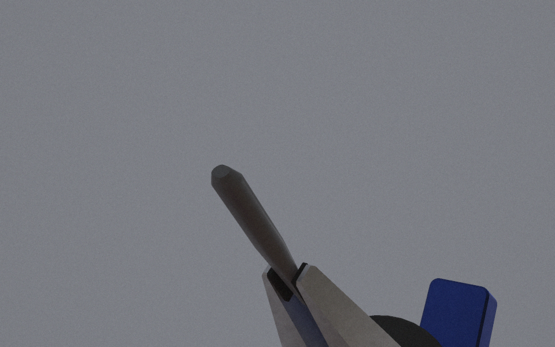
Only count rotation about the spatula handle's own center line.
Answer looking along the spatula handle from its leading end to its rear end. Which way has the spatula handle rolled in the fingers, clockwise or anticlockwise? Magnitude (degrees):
Clockwise, 12 deg
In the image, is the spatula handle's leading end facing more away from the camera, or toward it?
Toward
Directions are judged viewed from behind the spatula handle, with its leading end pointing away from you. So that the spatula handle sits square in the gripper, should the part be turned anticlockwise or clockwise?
Clockwise
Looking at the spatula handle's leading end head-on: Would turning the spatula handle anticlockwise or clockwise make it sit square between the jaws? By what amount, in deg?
Anticlockwise, 12 deg
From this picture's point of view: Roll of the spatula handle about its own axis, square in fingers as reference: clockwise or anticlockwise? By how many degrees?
Clockwise, 12 deg
